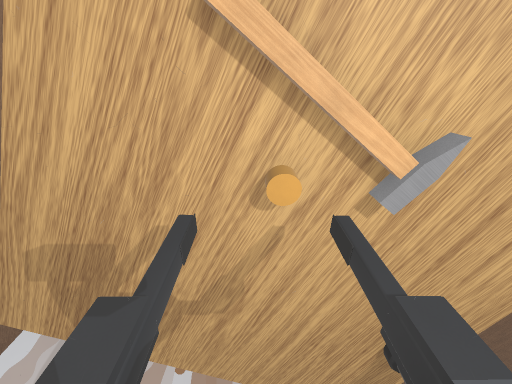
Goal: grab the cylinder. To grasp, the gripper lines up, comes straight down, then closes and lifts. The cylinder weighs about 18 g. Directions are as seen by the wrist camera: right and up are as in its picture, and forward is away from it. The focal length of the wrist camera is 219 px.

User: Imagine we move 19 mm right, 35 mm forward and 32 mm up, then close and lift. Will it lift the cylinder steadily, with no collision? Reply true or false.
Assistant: true

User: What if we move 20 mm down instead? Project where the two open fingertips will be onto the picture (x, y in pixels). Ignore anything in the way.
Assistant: (196, 247) and (331, 247)

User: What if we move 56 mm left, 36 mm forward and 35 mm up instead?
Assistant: (148, 180) and (260, 181)

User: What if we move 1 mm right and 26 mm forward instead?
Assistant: (204, 218) and (321, 219)

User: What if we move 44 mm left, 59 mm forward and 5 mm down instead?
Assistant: (170, 219) and (271, 220)
